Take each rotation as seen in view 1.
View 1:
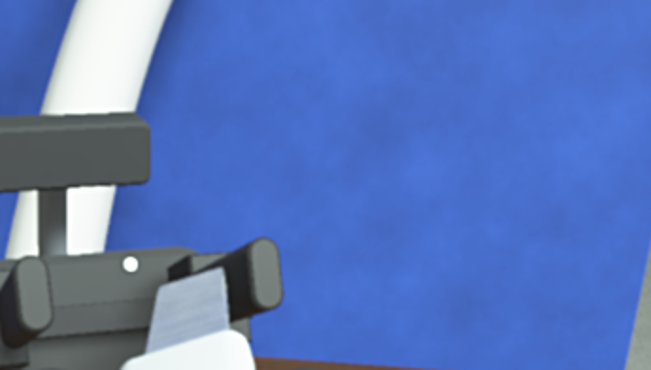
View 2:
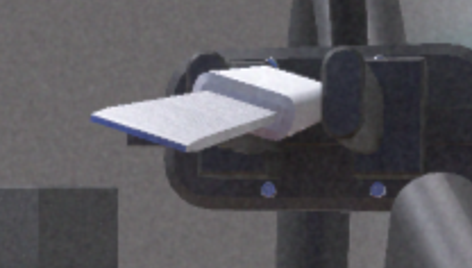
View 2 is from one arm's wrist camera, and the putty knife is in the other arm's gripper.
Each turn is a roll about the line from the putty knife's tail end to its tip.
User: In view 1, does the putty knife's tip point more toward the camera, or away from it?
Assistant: Away
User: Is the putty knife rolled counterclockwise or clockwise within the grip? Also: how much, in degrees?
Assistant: Counterclockwise, 18.0°
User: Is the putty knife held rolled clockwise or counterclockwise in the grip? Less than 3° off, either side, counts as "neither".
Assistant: Counterclockwise
